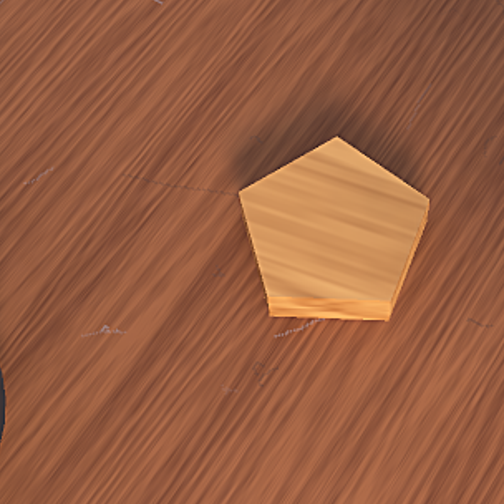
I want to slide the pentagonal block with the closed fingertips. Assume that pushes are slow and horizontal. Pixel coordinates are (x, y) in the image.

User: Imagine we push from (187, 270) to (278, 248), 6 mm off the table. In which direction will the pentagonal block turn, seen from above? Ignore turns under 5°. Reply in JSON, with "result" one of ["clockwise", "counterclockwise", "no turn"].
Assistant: {"result": "no turn"}
